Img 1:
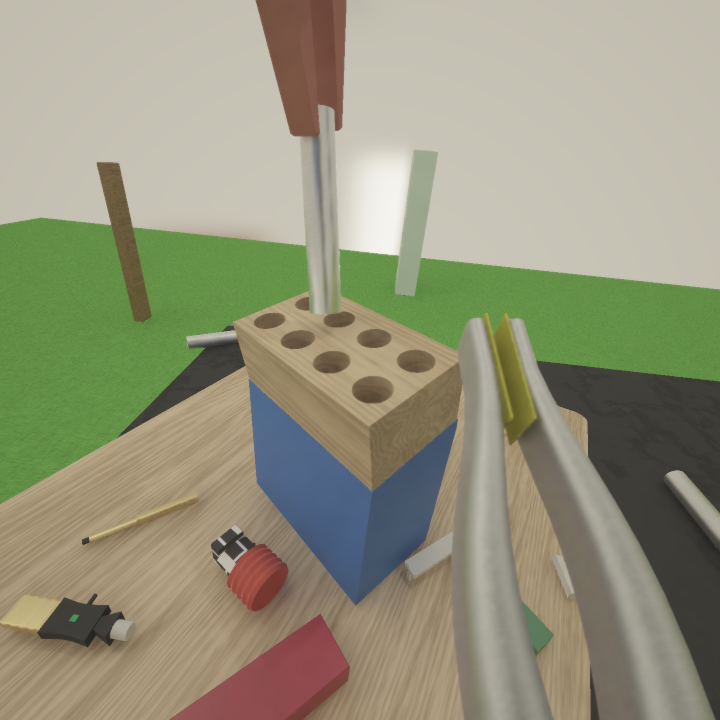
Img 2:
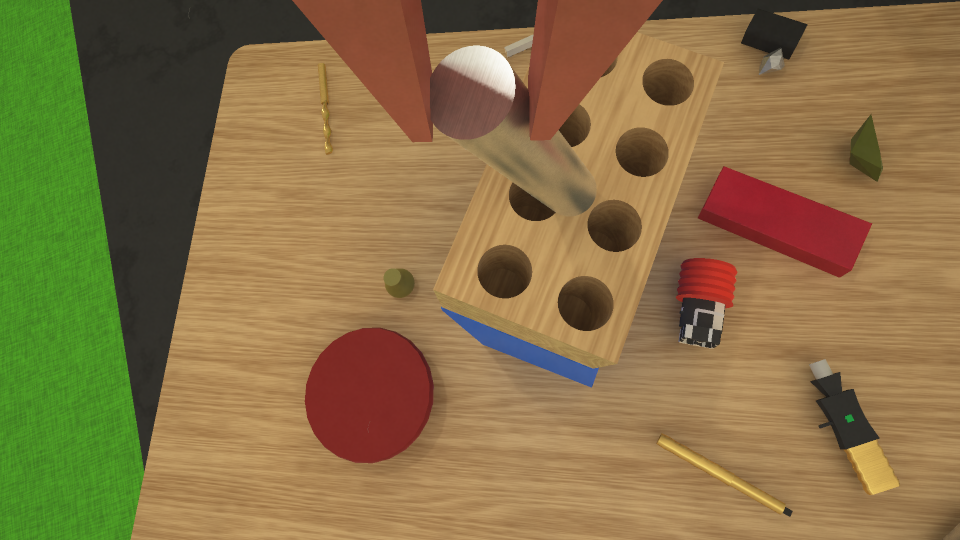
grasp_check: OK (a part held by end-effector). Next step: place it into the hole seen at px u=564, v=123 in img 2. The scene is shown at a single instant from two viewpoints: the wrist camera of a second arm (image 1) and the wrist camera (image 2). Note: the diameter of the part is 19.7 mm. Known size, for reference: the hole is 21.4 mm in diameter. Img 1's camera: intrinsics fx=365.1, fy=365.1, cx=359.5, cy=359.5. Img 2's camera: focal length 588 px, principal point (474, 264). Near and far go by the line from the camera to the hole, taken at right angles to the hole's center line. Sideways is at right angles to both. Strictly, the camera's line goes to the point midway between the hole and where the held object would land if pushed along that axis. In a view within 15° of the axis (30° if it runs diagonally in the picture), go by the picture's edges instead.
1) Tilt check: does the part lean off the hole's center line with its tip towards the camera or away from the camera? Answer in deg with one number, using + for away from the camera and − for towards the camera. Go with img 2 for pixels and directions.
14
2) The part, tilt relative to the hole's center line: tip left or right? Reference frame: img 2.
right
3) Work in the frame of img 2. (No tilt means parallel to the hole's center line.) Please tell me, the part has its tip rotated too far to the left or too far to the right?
Too far to the right.
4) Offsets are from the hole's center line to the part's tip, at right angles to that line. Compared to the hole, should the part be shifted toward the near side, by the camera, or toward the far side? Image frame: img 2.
Toward the far side, 31 mm.
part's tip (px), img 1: (325, 311)
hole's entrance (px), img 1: (374, 338)
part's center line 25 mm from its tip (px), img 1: (323, 270)
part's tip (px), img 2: (570, 190)
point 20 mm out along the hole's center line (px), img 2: (571, 100)
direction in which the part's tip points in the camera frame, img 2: [0.34, 0.07, 0.94]
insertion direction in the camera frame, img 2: [0.02, 0.21, 0.98]
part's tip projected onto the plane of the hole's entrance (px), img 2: (566, 200)
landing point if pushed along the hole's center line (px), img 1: (327, 327)
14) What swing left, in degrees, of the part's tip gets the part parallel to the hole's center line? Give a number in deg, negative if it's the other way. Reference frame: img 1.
-3
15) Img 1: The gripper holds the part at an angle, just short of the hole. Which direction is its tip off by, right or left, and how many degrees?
Left, 3 degrees
